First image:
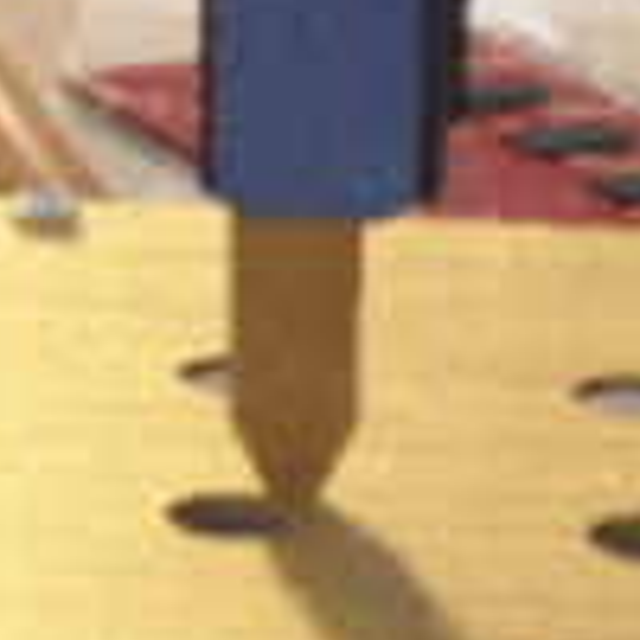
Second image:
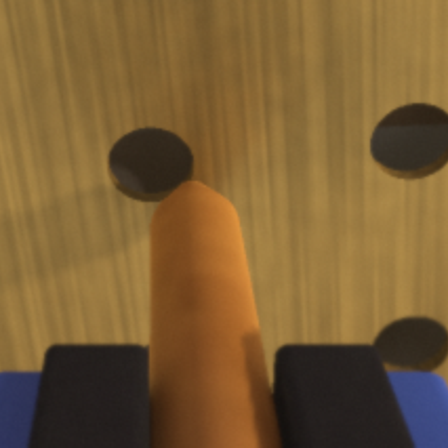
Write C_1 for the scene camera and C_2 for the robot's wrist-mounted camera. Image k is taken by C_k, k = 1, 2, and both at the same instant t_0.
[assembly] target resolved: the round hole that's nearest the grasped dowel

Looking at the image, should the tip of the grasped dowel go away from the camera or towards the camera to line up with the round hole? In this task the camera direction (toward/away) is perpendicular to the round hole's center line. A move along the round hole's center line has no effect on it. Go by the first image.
Towards
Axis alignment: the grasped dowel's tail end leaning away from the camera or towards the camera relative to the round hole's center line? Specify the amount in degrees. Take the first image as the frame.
Away, 0.2°
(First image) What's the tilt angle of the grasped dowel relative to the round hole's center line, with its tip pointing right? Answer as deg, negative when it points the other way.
2.7
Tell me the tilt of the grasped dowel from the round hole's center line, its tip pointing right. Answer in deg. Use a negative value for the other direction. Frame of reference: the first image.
2.7
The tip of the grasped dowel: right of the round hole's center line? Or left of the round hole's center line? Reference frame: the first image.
Right
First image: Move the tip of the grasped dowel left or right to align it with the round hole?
Left
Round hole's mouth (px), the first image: [233, 516]
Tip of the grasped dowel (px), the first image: [293, 494]
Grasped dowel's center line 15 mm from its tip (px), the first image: [295, 287]
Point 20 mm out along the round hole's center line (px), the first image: [248, 237]
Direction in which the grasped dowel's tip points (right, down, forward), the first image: [0.02, 0.91, 0.40]
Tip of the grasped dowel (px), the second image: [192, 194]
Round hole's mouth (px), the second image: [150, 165]
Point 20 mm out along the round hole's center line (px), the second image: [149, 315]
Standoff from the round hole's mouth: 0.2 mm
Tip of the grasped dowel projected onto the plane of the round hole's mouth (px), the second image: [192, 193]
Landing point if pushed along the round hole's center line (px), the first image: [293, 497]
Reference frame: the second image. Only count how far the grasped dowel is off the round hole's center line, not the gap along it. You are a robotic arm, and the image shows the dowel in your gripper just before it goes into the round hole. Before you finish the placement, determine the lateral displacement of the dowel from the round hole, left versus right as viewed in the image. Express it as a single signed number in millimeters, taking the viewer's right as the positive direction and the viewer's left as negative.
+4.4 mm
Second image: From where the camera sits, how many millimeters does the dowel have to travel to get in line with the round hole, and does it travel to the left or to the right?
4.4 mm, to the left
